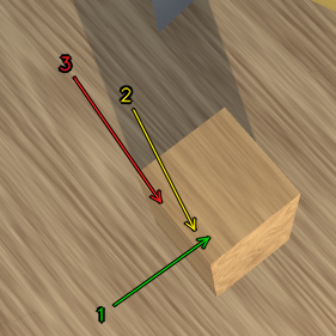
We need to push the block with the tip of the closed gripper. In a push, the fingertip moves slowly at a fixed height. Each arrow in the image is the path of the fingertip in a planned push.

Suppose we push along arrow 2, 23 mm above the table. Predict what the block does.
It slides, and turns counterclockwise by about 65° (seen from above).
